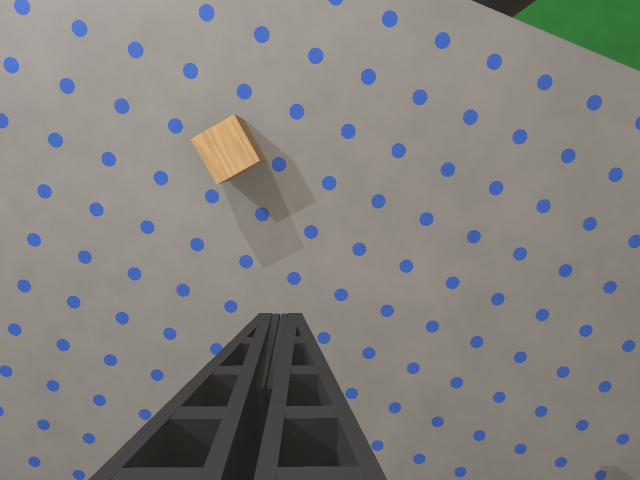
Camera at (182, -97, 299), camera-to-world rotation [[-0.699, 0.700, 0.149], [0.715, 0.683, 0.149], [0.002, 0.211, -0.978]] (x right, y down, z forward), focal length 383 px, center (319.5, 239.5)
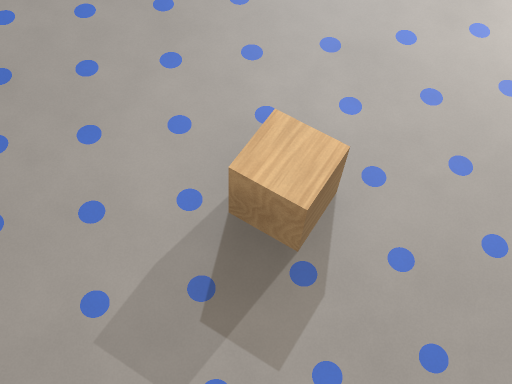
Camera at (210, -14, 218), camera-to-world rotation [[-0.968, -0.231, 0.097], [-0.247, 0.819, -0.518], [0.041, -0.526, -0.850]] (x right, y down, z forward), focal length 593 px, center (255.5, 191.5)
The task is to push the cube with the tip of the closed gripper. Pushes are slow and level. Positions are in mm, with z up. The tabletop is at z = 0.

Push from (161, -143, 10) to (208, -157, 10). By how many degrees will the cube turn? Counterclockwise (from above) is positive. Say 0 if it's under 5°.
36
